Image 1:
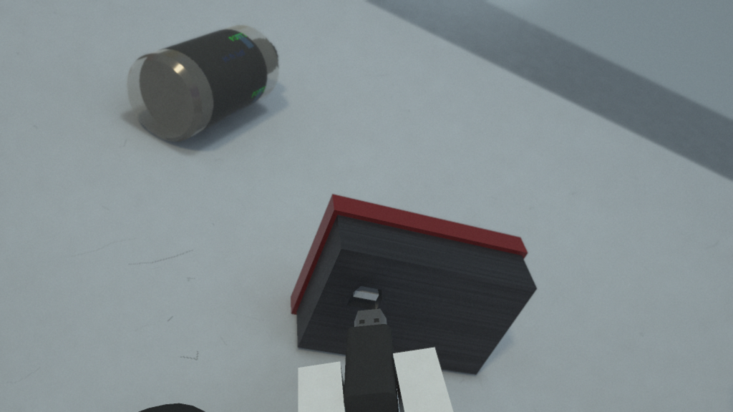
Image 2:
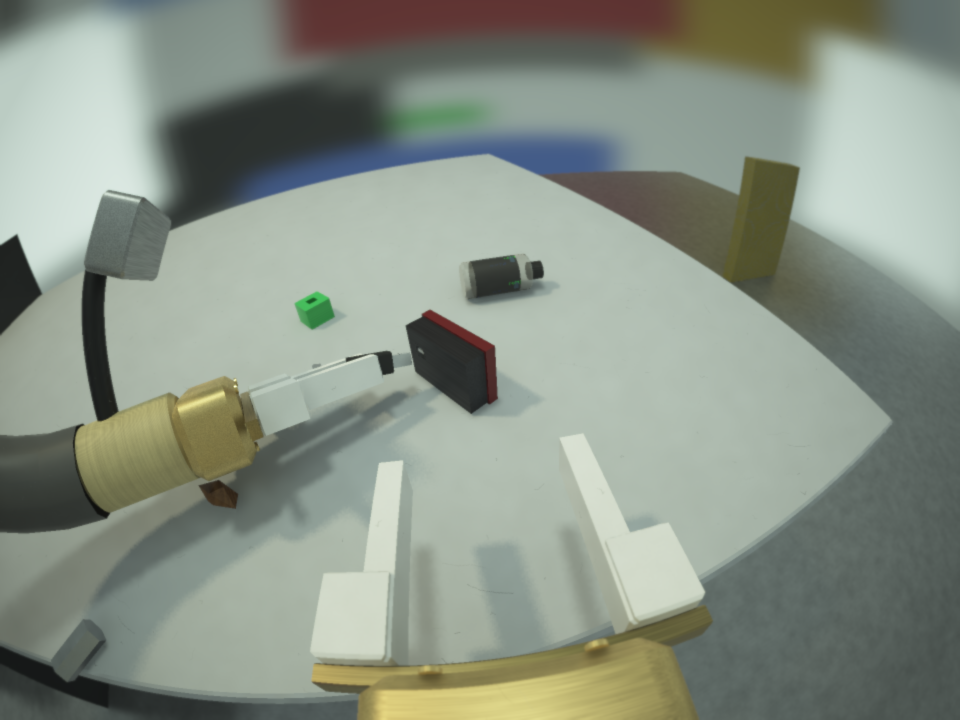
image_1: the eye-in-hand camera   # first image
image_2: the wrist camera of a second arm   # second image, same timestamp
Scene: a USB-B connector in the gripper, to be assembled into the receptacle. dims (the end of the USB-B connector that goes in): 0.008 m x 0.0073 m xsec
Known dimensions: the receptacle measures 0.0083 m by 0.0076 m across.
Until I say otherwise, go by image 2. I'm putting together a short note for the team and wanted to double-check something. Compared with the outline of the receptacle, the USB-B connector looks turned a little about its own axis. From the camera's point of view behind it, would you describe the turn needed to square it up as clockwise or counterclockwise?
Clockwise
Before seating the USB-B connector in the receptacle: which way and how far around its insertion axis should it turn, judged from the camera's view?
clockwise 26°
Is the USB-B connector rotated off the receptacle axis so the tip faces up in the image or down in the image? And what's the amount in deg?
Down, 18°
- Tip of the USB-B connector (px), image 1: (370, 322)
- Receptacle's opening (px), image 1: (366, 297)
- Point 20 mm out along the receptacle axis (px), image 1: (375, 358)
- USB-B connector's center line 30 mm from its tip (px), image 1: (372, 397)
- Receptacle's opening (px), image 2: (420, 352)
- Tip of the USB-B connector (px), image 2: (409, 358)
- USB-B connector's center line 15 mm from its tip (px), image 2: (385, 362)
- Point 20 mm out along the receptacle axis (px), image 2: (393, 367)
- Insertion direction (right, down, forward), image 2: [0.73, -0.46, 0.50]
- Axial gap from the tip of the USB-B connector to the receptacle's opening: 0.85 cm
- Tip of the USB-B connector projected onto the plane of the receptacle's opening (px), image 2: (420, 351)
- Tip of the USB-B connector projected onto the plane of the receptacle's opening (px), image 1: (366, 297)
